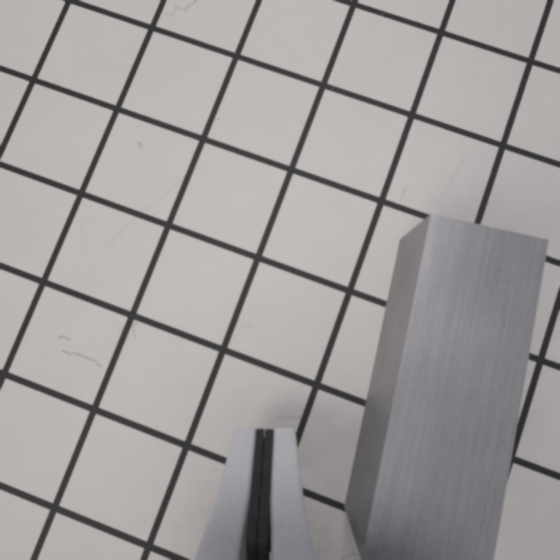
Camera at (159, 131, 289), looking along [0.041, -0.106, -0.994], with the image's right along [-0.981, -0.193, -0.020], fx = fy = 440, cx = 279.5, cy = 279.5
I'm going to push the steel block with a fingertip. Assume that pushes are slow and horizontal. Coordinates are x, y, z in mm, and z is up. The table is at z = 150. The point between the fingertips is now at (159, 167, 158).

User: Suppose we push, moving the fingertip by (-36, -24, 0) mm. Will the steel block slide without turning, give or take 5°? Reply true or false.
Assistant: false
